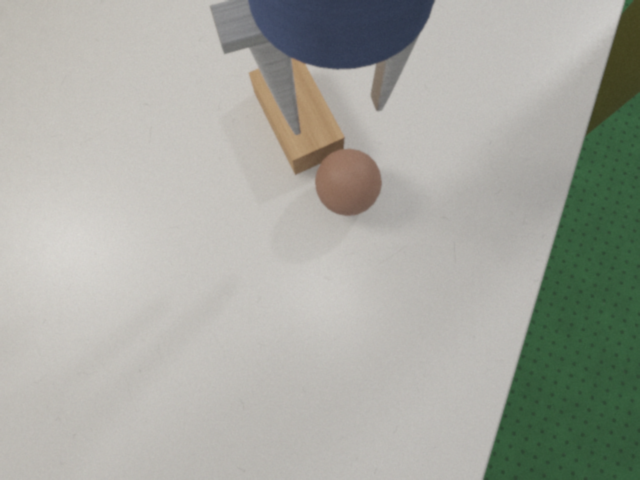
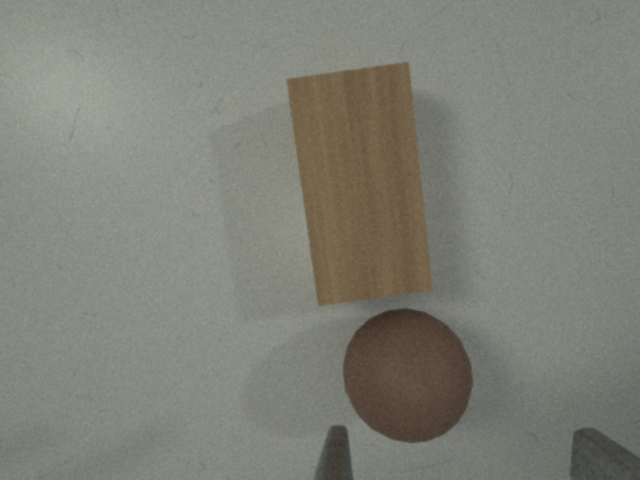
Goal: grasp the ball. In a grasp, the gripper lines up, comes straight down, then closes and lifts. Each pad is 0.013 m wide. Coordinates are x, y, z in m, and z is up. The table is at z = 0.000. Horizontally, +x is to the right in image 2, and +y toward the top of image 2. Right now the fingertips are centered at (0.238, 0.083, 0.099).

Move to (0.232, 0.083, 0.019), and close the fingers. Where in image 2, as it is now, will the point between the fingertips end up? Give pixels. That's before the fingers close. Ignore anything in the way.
(375, 324)

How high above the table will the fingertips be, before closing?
0.019 m

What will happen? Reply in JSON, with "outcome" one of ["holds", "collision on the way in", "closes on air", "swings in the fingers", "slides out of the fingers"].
{"outcome": "collision on the way in"}

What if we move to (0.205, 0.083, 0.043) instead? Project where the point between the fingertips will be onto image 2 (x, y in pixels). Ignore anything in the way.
(309, 346)
